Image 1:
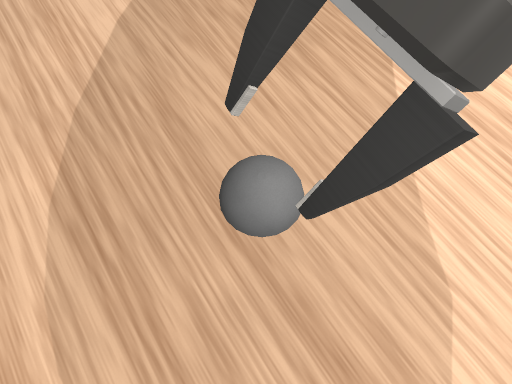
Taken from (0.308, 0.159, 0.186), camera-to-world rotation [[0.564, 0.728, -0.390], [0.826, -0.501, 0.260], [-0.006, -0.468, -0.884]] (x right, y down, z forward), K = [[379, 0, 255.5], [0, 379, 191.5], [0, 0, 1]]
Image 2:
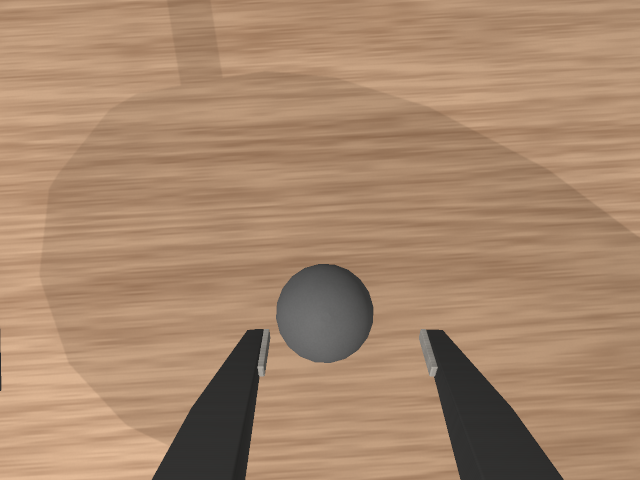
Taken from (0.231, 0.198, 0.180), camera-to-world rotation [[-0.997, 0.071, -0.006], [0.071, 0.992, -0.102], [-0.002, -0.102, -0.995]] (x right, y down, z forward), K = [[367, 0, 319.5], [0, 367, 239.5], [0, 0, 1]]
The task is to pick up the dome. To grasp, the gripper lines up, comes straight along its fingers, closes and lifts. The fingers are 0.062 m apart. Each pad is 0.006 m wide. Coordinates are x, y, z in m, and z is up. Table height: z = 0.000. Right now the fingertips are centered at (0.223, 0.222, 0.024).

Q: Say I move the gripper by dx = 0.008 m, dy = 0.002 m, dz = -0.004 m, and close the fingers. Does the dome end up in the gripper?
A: No.

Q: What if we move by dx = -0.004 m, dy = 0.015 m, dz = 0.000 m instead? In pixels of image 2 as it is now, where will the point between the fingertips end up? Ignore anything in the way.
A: (357, 369)

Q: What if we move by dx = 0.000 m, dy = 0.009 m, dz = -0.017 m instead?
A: (343, 347)

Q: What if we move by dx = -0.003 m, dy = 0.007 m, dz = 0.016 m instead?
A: (355, 357)
